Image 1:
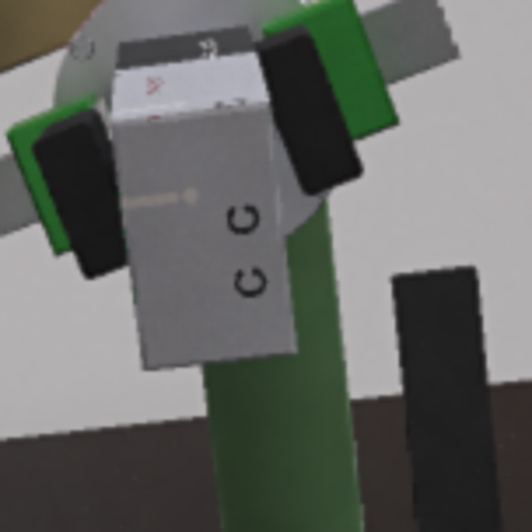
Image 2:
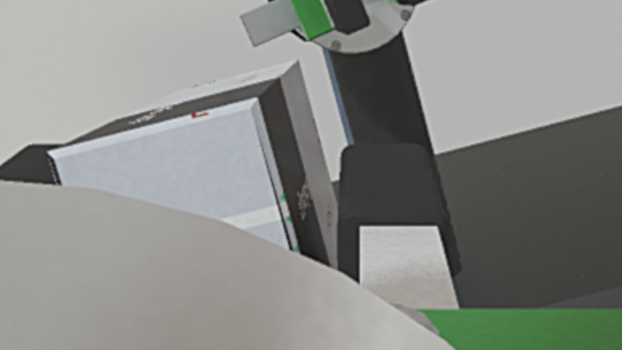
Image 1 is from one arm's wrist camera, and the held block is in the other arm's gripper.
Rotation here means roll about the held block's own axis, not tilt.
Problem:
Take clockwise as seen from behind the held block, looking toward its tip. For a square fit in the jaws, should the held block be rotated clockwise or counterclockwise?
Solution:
clockwise
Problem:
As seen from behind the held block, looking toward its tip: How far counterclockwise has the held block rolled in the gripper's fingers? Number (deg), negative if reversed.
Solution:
14.6
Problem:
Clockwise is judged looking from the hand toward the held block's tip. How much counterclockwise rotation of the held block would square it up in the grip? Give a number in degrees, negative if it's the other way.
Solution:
-14.6
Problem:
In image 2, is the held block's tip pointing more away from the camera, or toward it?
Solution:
away
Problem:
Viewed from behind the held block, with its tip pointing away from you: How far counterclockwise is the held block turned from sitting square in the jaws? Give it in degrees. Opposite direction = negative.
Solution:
14.6
